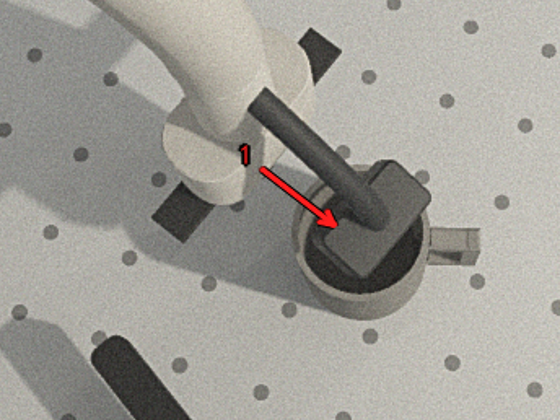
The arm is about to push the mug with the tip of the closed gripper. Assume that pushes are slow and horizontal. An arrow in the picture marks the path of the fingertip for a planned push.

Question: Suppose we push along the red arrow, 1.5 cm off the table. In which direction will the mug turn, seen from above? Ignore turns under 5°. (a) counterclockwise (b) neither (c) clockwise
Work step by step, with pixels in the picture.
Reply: The push goes from (262, 169) to (333, 224).
In the picture, it goes mostly right.
The center of mass is at (373, 248). Projected to the push's height, it's at (374, 254).
The push's line passes through the center of mass.
Pushing right, through the center of mass, slides it with almost no turn.
Answer: b
